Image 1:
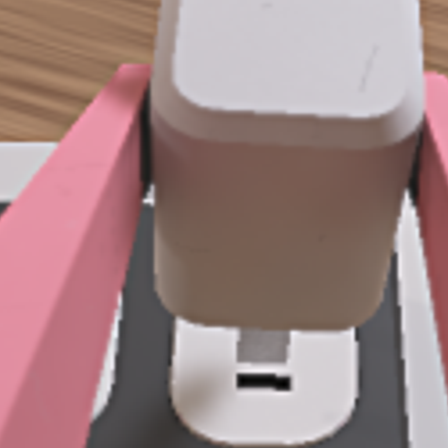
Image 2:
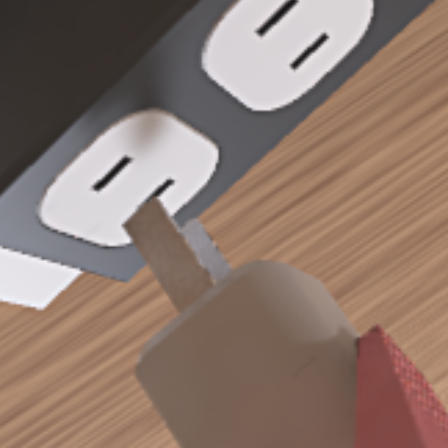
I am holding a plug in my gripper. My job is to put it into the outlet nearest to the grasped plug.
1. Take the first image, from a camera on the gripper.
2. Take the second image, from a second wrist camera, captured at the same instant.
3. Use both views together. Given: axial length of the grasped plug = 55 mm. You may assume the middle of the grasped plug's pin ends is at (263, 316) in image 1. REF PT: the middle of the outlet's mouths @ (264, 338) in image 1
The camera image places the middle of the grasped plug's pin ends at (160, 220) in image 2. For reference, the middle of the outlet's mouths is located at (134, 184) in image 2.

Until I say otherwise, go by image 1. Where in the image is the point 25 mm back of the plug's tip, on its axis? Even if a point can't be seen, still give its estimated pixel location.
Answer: (274, 201)
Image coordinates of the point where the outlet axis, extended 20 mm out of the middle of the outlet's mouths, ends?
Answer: (268, 255)
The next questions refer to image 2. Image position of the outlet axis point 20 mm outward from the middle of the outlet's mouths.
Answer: (208, 286)
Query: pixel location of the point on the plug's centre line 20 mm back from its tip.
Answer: (233, 328)
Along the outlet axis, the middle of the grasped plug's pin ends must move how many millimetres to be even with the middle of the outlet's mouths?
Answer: 7.6 mm
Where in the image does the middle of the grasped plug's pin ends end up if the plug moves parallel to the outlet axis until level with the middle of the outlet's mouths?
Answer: (132, 181)
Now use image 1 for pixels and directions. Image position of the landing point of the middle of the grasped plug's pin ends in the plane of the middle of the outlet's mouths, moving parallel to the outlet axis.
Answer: (262, 345)
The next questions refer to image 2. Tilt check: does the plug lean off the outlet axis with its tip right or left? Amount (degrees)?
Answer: Right, 2°
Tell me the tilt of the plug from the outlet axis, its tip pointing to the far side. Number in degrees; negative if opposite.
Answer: -1
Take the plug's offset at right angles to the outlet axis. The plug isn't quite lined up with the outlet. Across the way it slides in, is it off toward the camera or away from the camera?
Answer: toward
